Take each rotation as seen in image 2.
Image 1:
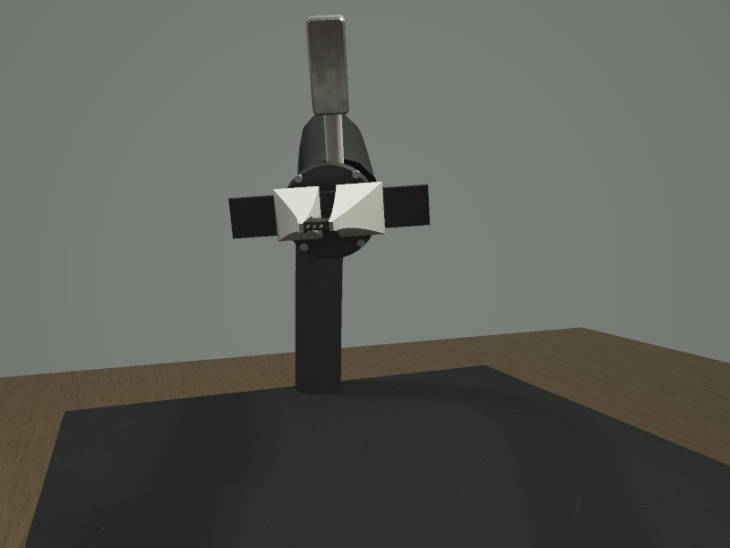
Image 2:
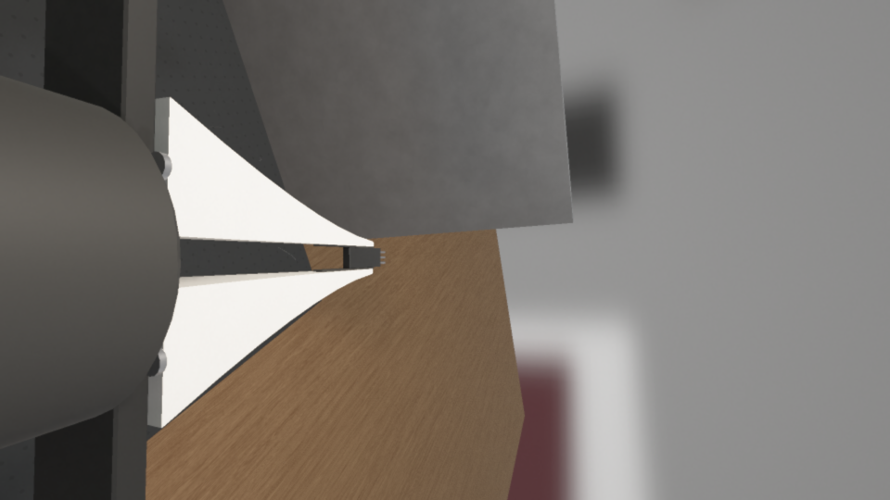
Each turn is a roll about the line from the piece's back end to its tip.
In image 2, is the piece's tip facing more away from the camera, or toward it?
Away
